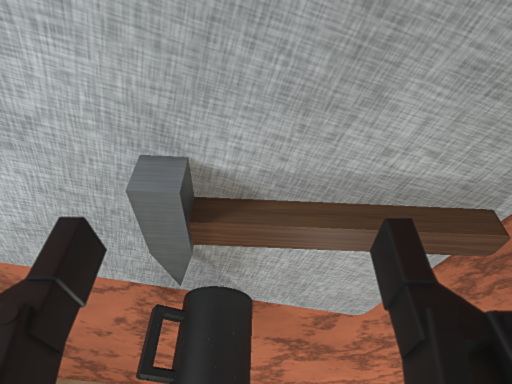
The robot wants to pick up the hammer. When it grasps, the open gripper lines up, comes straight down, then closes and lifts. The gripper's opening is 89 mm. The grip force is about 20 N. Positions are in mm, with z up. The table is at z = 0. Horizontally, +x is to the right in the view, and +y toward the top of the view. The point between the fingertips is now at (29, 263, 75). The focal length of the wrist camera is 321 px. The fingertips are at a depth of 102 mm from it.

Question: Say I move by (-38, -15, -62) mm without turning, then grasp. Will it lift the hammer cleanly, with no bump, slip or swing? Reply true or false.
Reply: false
